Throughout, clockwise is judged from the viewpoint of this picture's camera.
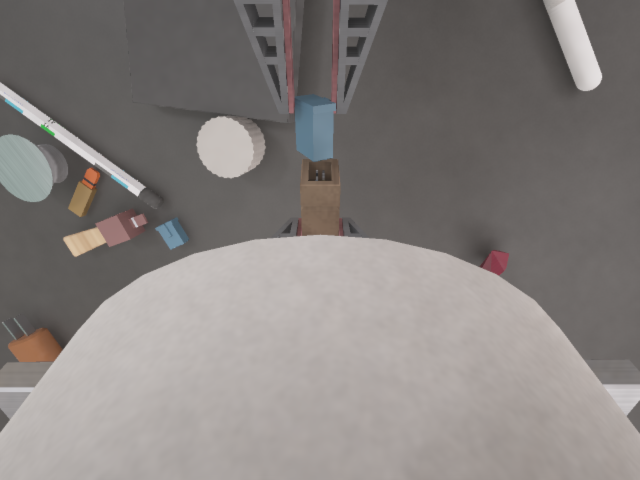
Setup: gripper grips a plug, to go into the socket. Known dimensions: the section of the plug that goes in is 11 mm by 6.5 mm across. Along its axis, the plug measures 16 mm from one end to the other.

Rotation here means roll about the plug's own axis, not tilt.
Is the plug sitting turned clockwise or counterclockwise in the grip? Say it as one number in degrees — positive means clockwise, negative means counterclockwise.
-30
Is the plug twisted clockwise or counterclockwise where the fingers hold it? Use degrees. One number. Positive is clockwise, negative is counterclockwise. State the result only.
-30
